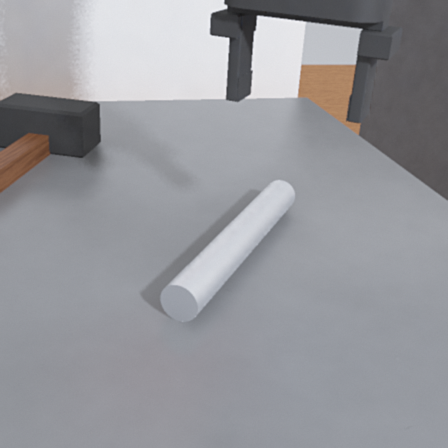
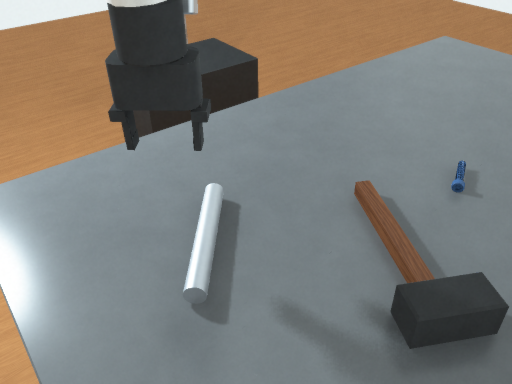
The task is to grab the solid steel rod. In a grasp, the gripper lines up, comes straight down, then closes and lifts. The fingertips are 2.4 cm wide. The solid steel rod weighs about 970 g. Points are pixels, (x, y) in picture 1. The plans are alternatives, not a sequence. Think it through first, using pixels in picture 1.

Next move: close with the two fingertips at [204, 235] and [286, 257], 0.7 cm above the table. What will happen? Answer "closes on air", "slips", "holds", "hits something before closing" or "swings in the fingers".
Way in: clear.
The fingers overlap it by 2.1 cm from their tips.
Width at the pads: 2.7 cm
Once gripped, the pads press on it head-on.
Weight: about 970 g
Center of mass: [238, 239], 0.5 cm horizontally from the middle of where it's gripped
The pads can hold that.
Answer: holds

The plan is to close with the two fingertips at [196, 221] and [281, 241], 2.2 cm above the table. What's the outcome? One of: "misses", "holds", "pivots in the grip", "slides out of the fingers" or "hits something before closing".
Way in: clear.
The fingers overlap it by 0.6 cm from their tips.
They meet a corner or a slope.
That's too steep for friction to hold.
Answer: slides out of the fingers

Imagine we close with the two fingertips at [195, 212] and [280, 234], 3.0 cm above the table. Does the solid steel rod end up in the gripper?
Way in: clear.
Between the pads: nothing. They close 0.2 cm short of it.
Answer: No.

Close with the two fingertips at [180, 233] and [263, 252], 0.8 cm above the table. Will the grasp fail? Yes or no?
Way in: clear.
The fingers overlap it by 2.0 cm from their tips.
Width at the pads: 2.8 cm
Once gripped, the pads press on it head-on.
Weight: about 970 g
Center of mass: [238, 239], 0.1 cm horizontally from the middle of where it's gripped
The pads can hold that.
Answer: No
